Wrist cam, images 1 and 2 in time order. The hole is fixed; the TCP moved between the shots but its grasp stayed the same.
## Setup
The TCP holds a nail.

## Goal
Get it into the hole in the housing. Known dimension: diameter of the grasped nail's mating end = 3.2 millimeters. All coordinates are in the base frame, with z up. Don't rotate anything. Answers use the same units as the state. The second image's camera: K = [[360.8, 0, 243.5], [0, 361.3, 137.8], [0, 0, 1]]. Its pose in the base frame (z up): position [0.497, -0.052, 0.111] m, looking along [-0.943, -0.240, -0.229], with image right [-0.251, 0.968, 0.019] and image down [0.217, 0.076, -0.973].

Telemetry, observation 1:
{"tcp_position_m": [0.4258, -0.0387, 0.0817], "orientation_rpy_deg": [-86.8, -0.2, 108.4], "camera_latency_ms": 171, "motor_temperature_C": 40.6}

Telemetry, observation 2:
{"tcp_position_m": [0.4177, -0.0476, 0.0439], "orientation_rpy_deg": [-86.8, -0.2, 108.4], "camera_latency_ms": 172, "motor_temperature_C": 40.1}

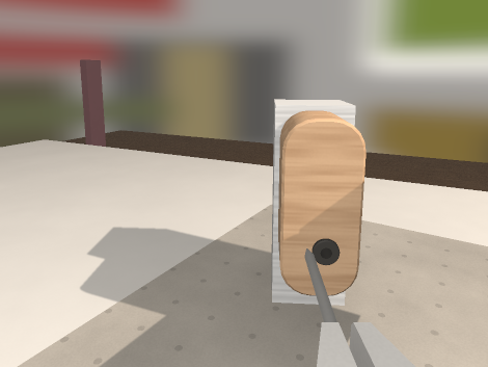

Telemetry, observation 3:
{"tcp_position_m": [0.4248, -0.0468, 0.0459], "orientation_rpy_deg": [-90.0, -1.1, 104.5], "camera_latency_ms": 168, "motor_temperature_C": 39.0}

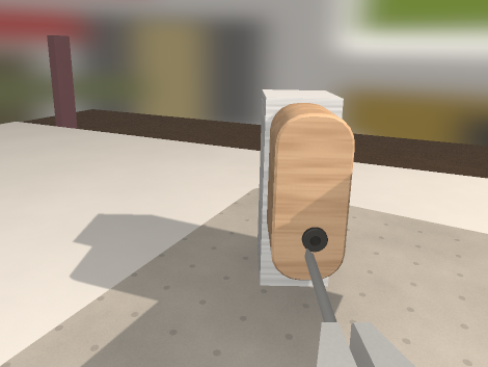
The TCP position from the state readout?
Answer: [0.4248, -0.0468, 0.0459]
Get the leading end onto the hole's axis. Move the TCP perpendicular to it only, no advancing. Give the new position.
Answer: [0.4235, -0.0417, 0.0429]
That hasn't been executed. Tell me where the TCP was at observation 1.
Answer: [0.4258, -0.0387, 0.0817]
